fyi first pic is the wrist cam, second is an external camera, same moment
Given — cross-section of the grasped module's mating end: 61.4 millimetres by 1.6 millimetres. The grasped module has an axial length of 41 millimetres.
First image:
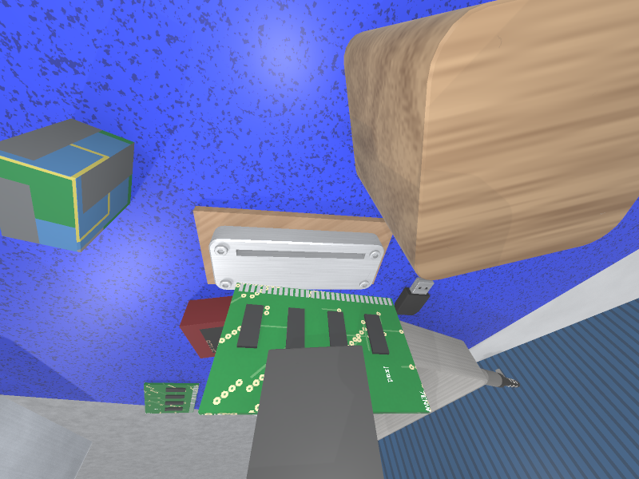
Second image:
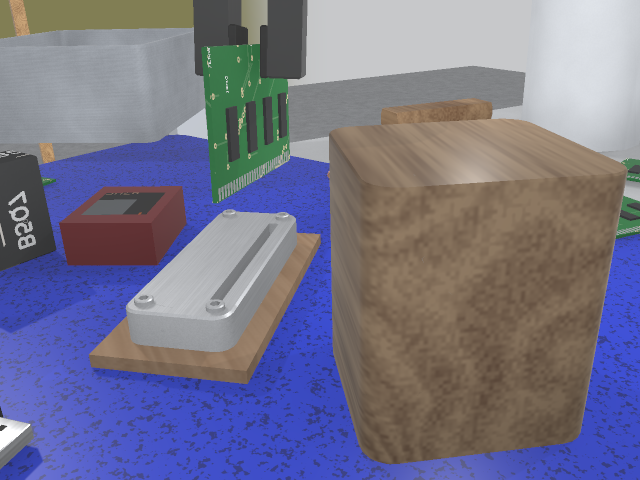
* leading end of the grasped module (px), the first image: [318, 291]
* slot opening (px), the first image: [304, 254]
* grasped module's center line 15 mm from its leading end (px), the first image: [320, 325]
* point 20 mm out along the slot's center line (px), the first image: [307, 284]
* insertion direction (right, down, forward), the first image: [-0.15, -0.62, 0.77]
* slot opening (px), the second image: [248, 256]
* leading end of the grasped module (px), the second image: [256, 178]
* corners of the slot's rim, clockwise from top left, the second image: [269, 223], [278, 223], [222, 300], [209, 299]
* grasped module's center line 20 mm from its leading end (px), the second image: [253, 115]
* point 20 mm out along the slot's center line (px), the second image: [244, 202]
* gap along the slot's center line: 29.3 mm
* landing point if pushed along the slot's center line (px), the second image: [262, 261]
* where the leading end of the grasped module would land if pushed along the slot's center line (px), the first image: [312, 245]
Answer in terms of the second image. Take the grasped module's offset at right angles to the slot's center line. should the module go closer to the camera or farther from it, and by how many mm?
farther from the camera, 5.0 mm
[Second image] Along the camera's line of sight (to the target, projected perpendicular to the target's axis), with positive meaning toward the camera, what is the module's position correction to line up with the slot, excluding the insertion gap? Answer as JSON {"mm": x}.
{"mm": -5.0}
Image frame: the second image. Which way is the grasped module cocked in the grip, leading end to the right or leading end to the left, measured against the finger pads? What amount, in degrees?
3 degrees right
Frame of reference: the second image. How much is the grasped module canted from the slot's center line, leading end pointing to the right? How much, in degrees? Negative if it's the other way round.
-1
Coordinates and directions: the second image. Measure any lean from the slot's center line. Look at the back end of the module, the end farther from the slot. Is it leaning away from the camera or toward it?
Away
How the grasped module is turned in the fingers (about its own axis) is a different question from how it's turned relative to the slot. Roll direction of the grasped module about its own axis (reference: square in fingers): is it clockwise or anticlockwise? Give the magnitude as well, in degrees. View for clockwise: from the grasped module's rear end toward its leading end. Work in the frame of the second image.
14 degrees clockwise
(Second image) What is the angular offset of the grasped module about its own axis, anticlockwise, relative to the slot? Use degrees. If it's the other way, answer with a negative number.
-4
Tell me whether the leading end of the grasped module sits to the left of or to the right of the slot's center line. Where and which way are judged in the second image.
right
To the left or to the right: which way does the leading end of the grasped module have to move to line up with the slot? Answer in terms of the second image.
left
